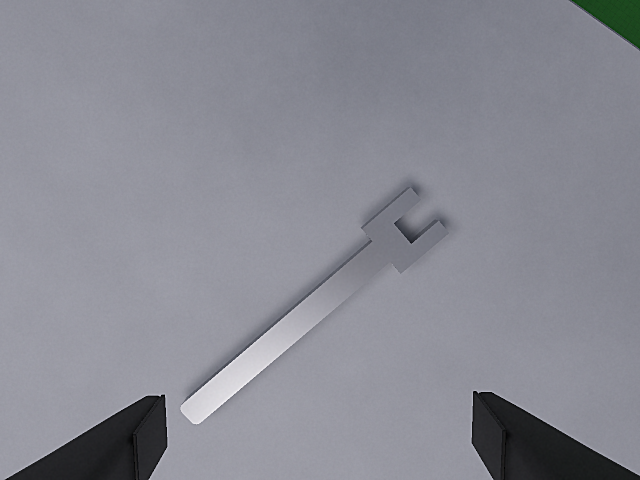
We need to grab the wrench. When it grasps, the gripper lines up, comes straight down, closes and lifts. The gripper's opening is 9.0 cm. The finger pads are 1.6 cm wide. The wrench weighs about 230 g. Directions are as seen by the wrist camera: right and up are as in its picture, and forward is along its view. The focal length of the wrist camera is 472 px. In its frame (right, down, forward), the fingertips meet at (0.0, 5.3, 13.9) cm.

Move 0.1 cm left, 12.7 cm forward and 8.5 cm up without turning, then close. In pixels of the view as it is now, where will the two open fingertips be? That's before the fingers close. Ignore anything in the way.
(237, 183) and (397, 182)

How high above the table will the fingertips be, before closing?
0.4 cm

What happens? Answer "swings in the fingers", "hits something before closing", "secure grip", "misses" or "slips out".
hits something before closing

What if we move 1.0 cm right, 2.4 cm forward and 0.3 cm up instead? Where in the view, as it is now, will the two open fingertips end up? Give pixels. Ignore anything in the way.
(218, 384) and (480, 381)

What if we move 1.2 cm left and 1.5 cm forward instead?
(145, 401) and (421, 398)
